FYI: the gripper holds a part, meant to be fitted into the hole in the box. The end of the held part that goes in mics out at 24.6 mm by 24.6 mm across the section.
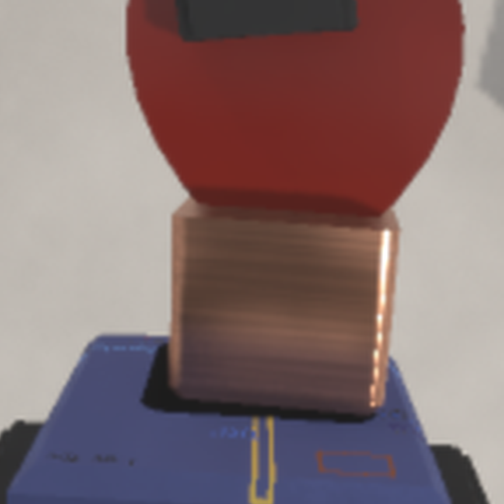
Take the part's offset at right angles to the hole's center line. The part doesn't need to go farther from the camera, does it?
Yes, it does.
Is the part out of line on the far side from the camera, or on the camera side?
On the camera side, 4 mm.
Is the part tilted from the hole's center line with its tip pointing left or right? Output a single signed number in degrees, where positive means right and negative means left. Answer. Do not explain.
0.0
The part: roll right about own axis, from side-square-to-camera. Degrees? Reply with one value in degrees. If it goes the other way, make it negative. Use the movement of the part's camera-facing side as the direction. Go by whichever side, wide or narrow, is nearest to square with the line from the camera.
-2.3
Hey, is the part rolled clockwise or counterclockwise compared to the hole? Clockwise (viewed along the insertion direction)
clockwise
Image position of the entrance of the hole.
(258, 377)
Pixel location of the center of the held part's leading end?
(281, 373)
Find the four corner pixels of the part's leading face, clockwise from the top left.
(200, 338), (372, 353), (377, 416), (172, 397)
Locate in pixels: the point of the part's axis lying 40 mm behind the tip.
(296, 44)
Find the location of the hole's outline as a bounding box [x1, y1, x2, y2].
[136, 339, 379, 425]
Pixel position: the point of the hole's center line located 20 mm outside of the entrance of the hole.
(266, 223)
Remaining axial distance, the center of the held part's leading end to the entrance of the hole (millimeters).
2 mm
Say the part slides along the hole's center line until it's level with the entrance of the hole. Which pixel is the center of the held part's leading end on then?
(280, 388)
